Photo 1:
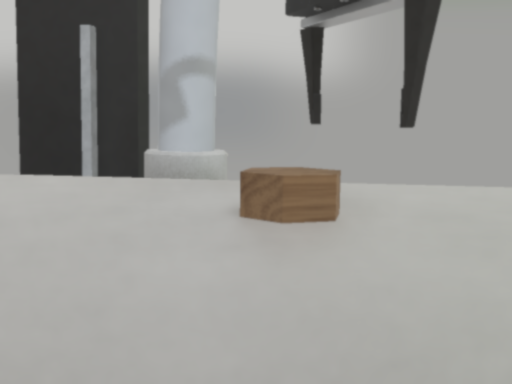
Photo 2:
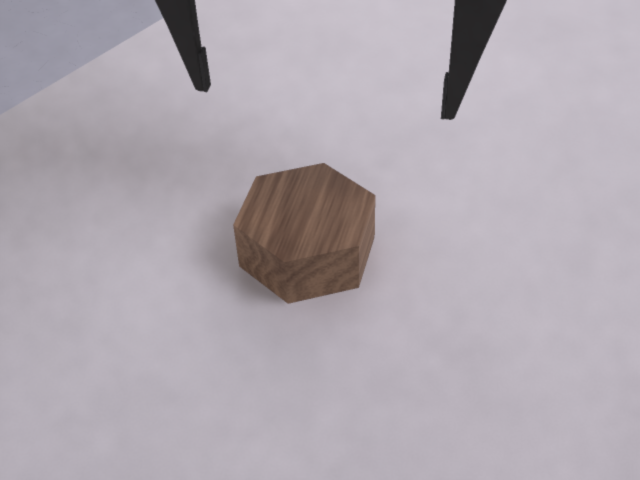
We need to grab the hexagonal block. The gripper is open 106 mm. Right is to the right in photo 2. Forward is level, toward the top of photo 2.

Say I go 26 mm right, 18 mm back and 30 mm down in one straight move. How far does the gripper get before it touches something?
All the way
